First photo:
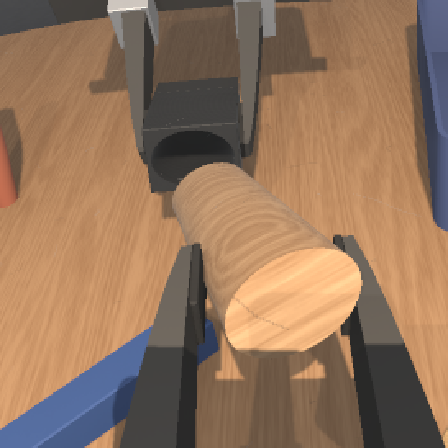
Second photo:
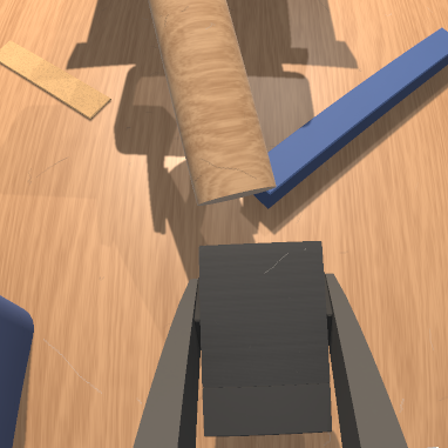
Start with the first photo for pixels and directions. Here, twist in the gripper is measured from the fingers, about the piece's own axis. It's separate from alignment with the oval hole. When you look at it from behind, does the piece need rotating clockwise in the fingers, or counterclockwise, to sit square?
clockwise
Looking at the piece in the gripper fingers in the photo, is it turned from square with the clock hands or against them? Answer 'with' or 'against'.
against
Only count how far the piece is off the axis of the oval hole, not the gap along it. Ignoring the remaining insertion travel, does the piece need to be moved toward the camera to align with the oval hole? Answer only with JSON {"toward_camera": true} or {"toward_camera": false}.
{"toward_camera": true}
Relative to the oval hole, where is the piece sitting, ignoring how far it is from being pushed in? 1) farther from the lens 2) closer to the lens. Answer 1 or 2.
1
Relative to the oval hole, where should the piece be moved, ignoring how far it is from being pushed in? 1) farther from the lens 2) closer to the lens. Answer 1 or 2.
2
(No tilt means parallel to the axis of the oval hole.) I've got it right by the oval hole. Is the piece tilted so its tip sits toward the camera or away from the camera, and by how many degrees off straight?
Tip away from the camera, 19°
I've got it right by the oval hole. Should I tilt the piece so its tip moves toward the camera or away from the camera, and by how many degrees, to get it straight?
Tip toward the camera, 19°
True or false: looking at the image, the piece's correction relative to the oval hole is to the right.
False
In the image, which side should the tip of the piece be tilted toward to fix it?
Right
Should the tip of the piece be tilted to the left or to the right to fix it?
The tip should be tilted to the right.
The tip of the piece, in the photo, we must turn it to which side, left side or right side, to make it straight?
right
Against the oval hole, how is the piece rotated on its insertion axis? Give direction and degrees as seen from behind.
Anticlockwise 22°
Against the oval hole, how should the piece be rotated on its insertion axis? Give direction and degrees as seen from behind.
Clockwise 22°
